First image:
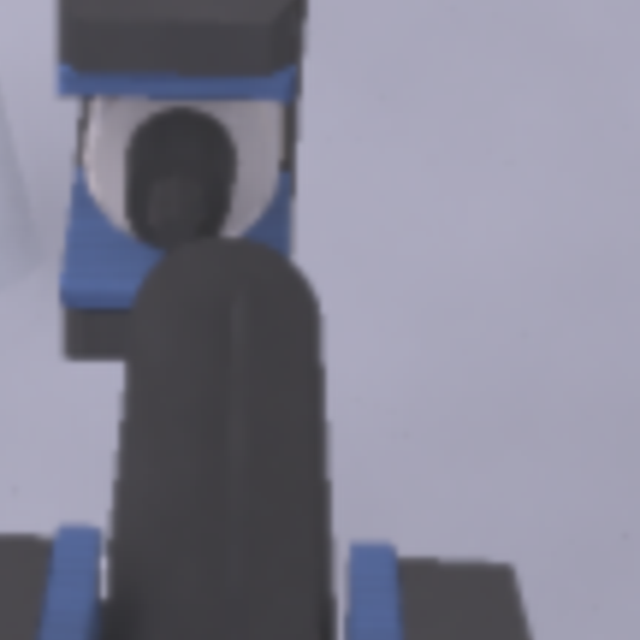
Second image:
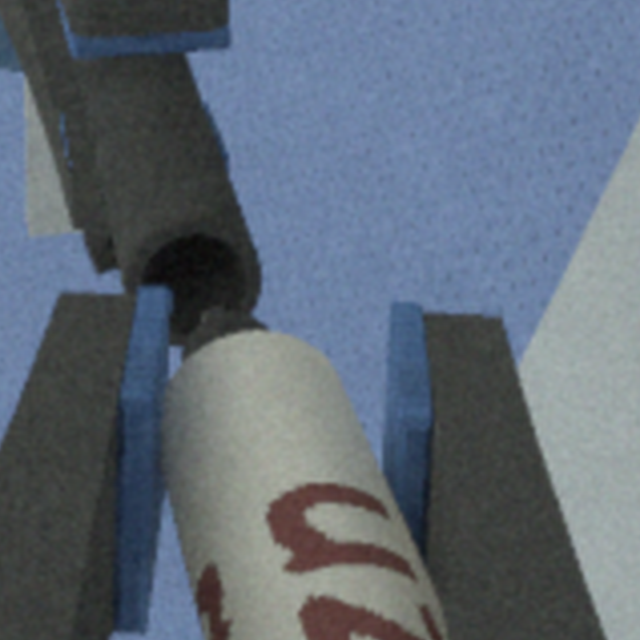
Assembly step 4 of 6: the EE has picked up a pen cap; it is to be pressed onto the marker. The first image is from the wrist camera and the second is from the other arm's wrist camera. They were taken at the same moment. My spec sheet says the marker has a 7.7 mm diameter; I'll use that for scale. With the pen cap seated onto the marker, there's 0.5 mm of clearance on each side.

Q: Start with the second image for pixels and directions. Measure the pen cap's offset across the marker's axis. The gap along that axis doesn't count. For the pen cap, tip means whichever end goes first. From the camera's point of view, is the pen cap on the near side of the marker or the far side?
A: The far side.
